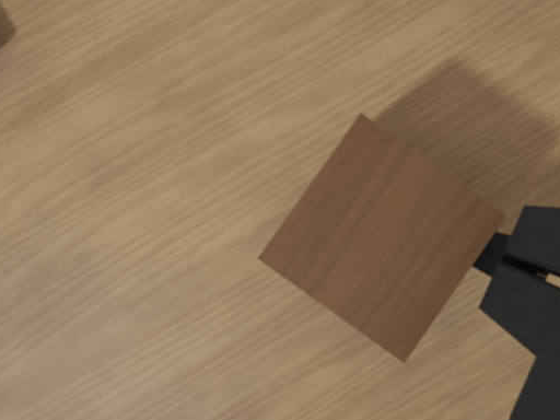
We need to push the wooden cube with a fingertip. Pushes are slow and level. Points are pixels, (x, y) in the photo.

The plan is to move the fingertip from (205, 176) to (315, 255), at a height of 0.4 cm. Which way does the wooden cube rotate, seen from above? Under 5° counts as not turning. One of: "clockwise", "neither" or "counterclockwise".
counterclockwise

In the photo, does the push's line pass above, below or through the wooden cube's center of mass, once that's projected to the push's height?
Below it

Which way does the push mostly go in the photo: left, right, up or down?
right
